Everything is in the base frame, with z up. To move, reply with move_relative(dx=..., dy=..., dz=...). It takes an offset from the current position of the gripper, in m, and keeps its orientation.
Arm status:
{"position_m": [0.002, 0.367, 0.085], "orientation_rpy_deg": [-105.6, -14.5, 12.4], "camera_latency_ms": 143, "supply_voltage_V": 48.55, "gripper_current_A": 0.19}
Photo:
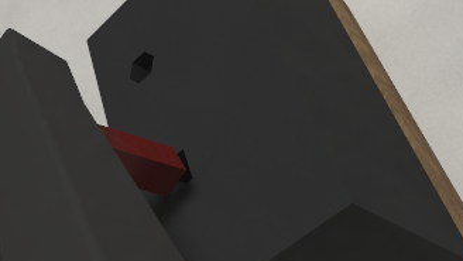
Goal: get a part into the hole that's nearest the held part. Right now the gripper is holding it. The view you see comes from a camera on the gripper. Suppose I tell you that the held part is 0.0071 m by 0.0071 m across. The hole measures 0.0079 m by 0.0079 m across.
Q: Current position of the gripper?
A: [0.002, 0.367, 0.085]

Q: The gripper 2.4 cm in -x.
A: move_relative(dx=-0.024, dy=0.000, dz=0.000)
